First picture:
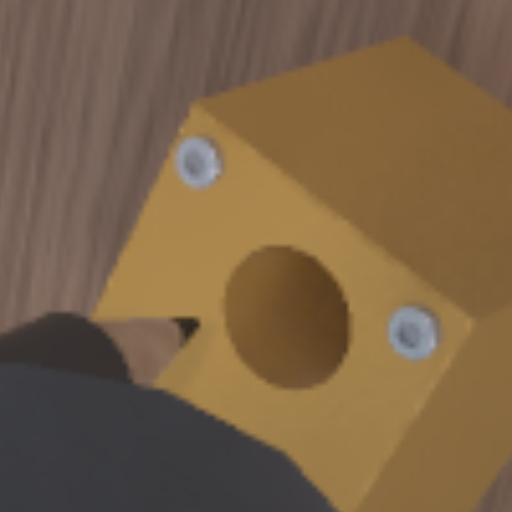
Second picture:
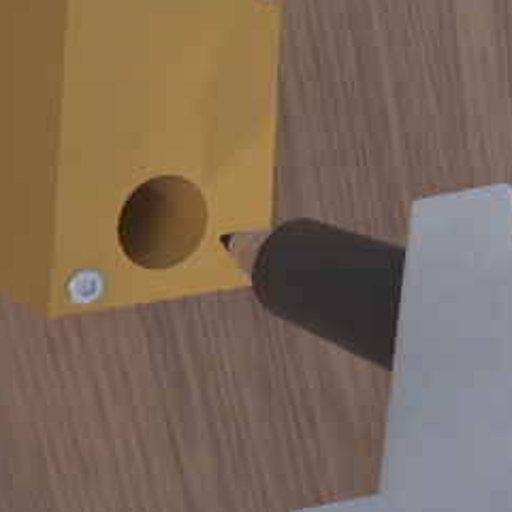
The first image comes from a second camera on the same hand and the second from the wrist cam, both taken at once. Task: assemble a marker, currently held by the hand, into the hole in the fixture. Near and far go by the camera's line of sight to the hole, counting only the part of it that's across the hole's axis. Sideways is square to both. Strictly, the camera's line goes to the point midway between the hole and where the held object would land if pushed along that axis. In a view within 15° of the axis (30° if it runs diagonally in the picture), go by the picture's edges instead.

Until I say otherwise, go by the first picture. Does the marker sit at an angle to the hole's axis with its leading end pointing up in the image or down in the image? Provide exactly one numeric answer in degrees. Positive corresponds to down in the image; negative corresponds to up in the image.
-2

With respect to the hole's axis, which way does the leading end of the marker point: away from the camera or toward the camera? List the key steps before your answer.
If it were straight, the marker would be seen about 40° from end-on
It's seen about 36° from end-on
Its tail end leans 40 - 36 = 4° toward the camera, so its leading end points away from the camera
Final answer: away

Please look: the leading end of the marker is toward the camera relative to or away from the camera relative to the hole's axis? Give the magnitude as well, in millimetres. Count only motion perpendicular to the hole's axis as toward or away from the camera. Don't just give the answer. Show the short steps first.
The first picture: leading end at [193, 323], hole at [285, 318]
The second picture: leading end at [223, 238], hole at [164, 222]
Let g be the gap along the axis, d the offset away from the first picture's camera, and s the offset downward in the first picture
s ≈ -4.1 mm
In the first picture it looks 10.5 mm out along the axis: 0.61 g + 0.79 d + 0.01 s = 10.5
In the second picture it looks 0.2 mm across the axis (down is positive): -0.97 d - 0.24 s = 0.2
Solving: g = 16.2 mm, d = 0.8 mm
Final answer: 0.8 mm away

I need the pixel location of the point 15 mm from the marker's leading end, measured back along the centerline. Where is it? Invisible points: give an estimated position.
[127, 356]

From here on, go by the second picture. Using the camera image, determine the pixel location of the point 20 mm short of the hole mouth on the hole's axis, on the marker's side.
[216, 235]

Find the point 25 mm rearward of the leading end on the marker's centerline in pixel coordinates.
[291, 265]

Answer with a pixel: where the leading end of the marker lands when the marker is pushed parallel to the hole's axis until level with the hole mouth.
[181, 227]

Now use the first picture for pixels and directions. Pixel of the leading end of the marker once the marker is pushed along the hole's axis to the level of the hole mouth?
[268, 291]

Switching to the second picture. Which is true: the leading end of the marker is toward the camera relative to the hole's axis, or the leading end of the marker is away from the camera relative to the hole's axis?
away

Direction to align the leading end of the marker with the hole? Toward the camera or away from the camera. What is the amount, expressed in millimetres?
4.2 mm toward
